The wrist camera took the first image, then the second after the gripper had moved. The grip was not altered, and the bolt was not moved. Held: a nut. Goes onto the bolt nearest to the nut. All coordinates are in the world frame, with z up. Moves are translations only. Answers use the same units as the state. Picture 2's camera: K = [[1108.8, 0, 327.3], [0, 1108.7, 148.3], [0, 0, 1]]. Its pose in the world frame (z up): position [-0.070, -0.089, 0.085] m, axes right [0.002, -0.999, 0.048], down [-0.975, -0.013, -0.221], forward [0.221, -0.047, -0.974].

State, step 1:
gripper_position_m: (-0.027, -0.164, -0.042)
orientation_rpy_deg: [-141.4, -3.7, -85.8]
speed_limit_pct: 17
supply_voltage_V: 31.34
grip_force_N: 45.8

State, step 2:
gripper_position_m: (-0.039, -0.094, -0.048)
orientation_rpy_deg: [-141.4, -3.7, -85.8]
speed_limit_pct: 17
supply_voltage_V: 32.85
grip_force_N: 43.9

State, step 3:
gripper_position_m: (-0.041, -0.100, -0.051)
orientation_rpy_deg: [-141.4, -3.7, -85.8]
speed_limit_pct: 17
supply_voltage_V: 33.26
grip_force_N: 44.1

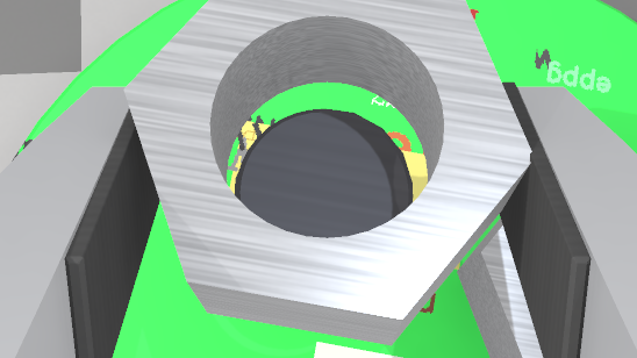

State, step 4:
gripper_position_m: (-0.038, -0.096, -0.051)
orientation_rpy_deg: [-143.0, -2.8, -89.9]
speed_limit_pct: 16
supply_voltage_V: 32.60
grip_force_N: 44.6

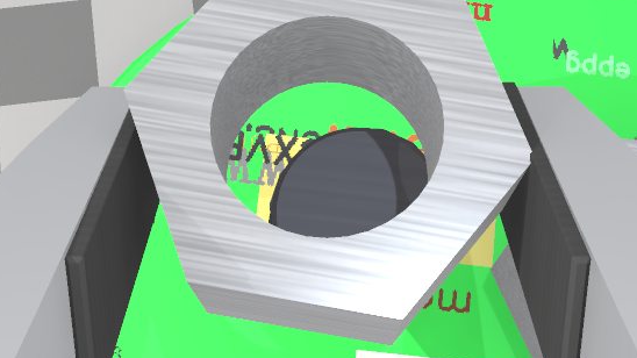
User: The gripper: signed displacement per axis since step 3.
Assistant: (0.003, 0.004, 0.000)
